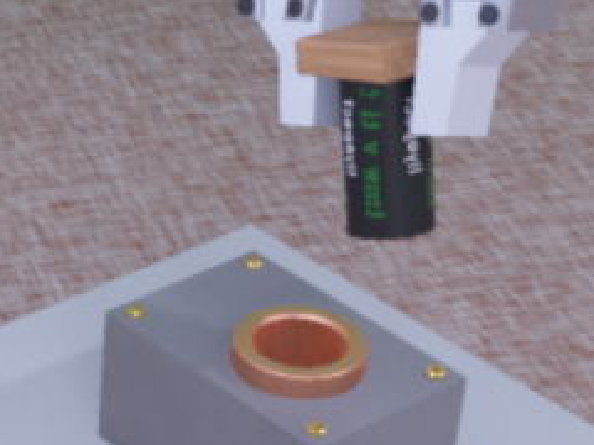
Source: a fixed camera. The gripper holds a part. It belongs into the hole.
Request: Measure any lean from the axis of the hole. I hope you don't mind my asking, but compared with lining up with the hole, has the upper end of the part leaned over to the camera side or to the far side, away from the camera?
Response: Far side
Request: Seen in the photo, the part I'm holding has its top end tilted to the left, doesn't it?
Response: Yes
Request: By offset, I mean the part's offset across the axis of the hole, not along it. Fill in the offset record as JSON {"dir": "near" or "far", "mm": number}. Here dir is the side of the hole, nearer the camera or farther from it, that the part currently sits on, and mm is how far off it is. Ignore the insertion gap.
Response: {"dir": "near", "mm": 6.1}
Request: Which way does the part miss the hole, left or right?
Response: right
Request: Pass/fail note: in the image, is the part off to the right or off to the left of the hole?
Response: Off to the right
